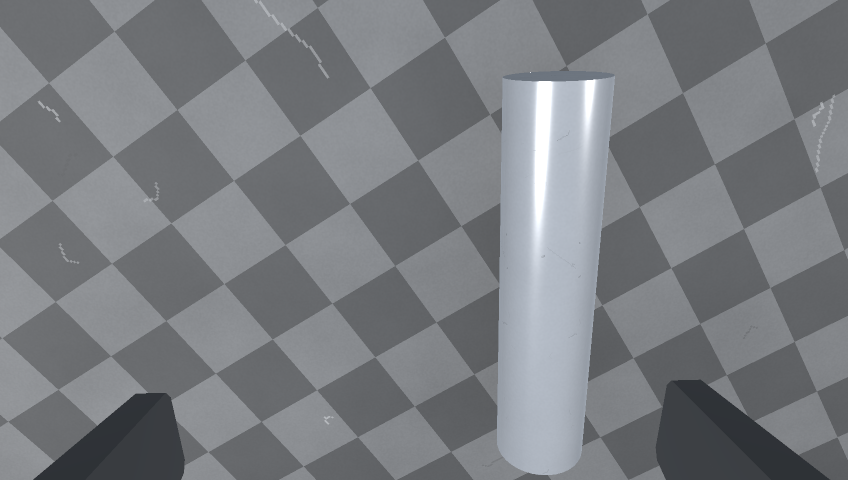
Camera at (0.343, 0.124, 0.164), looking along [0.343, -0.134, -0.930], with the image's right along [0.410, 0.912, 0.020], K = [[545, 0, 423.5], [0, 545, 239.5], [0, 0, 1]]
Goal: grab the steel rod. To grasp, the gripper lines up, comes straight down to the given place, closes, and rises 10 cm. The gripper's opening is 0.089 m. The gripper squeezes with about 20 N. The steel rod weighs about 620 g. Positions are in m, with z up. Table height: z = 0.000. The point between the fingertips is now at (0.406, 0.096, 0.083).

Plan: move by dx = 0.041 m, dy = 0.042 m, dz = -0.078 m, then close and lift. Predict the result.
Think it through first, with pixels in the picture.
Open fingertips: (448, 313) and (714, 307)
Their height above the table: 0.005 m
Way in: clear.
The fingers overlap it by 0.024 m from their tips.
Width at the pads: 0.029 m
Once gripped, the pads press on it head-on.
Weight: about 620 g
Center of mass: (546, 284), 0.015 m horizontally from the middle of where it's gripped
The pads can hold that.
Answer: It's held firmly, and lifts cleanly.
